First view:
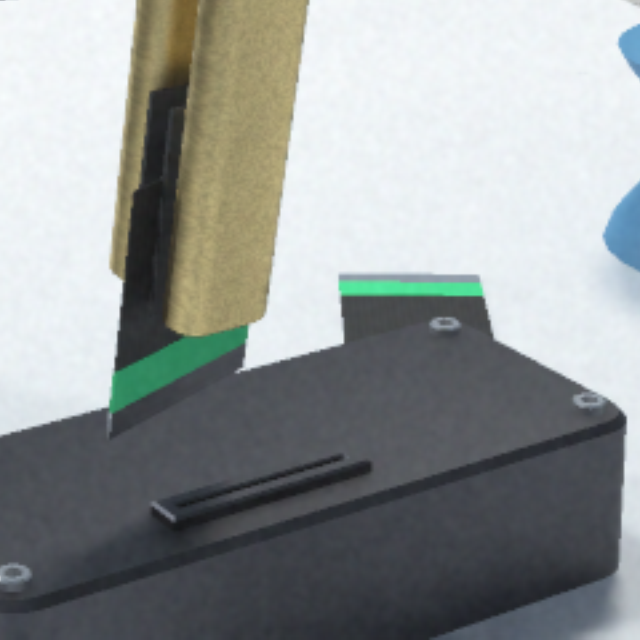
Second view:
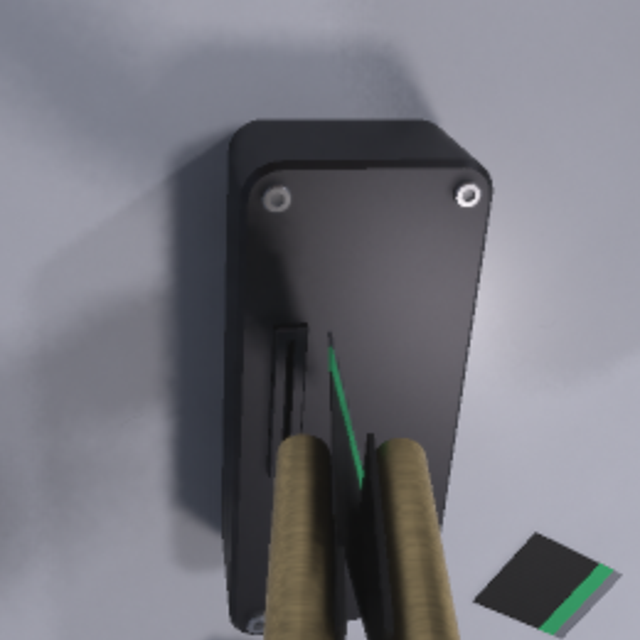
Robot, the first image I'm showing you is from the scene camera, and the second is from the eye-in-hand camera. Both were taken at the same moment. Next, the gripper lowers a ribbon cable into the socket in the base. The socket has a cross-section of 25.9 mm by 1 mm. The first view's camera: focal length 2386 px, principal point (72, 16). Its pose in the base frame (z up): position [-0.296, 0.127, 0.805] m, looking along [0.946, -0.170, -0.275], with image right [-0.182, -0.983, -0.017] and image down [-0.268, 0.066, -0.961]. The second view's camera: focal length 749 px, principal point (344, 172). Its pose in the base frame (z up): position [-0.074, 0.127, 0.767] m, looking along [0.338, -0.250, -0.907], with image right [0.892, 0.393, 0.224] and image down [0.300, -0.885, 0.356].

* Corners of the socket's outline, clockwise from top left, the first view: (176, 503), (342, 454), (346, 457), (180, 506)

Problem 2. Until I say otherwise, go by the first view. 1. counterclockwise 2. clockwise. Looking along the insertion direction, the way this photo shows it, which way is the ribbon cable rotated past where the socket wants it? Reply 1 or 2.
1
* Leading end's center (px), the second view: (346, 399)
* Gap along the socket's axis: 10 mm

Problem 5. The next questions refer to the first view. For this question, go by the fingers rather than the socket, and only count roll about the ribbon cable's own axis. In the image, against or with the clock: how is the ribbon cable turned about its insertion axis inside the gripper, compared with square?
against the clock

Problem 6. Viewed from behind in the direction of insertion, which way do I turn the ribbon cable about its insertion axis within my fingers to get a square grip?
Clockwise

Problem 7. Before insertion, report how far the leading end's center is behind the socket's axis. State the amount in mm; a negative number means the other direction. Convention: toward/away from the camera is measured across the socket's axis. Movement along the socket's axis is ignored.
1

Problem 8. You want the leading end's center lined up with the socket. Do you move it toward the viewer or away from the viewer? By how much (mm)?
1 mm toward
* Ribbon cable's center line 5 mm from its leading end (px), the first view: (180, 369)
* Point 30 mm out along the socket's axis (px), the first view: (264, 261)
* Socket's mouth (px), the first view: (263, 480)
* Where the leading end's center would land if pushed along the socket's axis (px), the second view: (332, 361)
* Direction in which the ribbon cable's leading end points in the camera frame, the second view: [-0.03, -0.35, 0.93]
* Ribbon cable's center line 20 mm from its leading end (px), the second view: (351, 495)

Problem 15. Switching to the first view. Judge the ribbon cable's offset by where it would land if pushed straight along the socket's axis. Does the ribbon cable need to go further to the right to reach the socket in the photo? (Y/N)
Y

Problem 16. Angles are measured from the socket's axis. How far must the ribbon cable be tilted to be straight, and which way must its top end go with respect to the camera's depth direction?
9.2 degrees, top end away from the camera

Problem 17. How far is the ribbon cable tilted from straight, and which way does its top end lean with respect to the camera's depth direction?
9.2 degrees, top end toward the camera

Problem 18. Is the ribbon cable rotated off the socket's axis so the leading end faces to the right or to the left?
Left

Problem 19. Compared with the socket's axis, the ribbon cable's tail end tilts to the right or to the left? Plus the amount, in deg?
6.2° right
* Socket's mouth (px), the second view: (288, 406)
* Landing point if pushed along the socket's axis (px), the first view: (176, 473)
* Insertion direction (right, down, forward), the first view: [0.02, 0.96, 0.28]
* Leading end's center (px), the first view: (176, 401)
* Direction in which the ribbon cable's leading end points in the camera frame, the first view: [-0.08, 0.90, 0.43]

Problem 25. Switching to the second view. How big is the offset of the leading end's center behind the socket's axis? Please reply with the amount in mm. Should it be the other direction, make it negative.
-6

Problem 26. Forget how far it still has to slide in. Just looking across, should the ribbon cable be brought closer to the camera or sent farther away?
farther away

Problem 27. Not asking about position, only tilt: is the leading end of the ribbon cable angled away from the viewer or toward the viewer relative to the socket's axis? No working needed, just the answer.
Away
